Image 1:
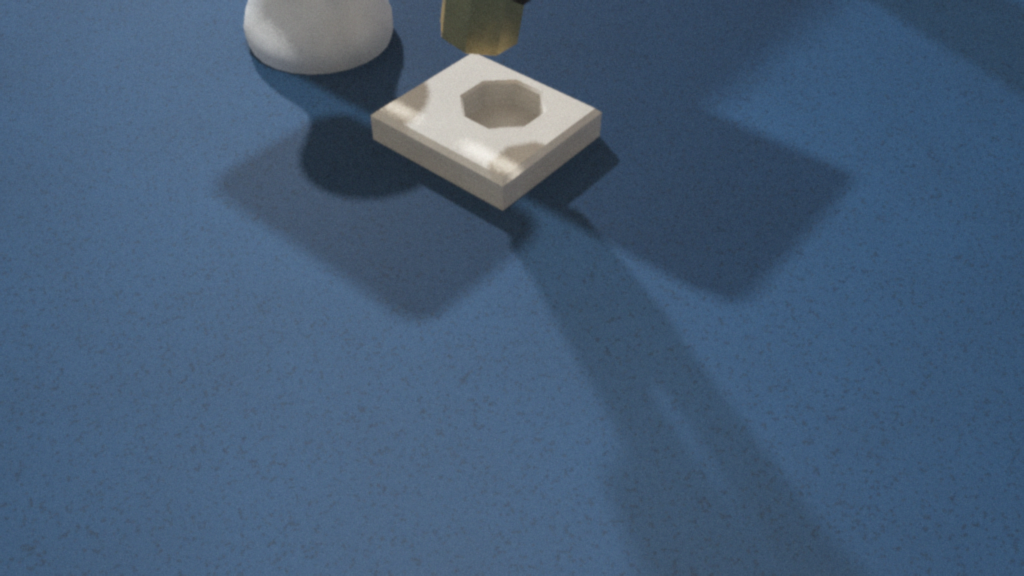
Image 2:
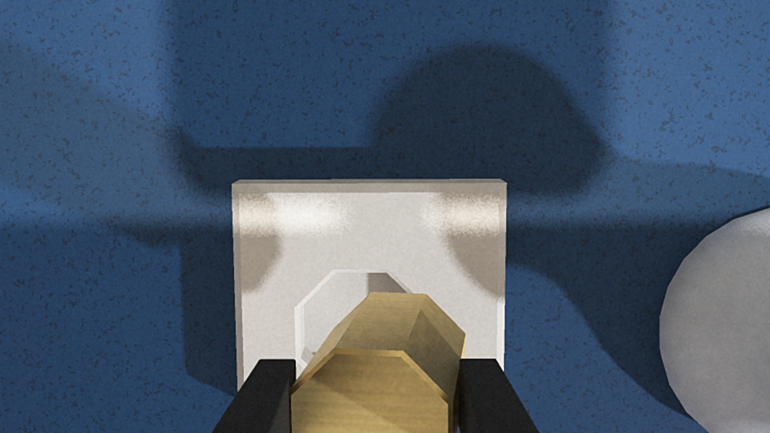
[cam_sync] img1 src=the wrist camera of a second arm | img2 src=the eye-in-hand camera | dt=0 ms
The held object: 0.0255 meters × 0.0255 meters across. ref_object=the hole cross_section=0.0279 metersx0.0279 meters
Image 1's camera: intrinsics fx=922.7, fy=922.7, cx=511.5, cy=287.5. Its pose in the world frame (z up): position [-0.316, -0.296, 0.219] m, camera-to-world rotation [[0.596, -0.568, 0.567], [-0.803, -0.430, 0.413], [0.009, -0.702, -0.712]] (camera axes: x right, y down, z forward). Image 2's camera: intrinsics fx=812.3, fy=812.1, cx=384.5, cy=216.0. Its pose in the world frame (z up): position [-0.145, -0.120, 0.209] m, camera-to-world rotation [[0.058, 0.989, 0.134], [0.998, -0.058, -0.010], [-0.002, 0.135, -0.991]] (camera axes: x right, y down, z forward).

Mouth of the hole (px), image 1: (502, 103)
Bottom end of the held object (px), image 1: (478, 33)
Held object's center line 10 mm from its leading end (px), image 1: (482, 7)
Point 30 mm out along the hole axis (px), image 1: (503, 27)
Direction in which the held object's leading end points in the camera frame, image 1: [-0.15, 0.64, 0.75]
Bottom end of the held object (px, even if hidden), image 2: (399, 355)
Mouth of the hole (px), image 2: (361, 334)
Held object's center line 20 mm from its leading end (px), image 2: (383, 395)
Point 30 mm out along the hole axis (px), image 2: (356, 378)
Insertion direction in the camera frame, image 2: [0.00, -0.13, 0.99]
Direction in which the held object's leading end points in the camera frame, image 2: [0.15, -0.17, 0.97]
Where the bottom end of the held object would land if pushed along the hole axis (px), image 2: (397, 320)
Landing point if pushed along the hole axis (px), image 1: (479, 98)

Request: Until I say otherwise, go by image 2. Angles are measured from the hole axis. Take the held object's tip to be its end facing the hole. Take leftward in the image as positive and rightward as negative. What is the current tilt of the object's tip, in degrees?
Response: -9°

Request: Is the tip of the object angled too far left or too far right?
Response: Too far right

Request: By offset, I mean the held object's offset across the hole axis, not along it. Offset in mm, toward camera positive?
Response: 3.5 mm

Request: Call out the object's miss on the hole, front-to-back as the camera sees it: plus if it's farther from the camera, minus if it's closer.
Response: -3.5 mm

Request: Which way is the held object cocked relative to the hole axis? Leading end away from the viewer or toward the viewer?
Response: Toward
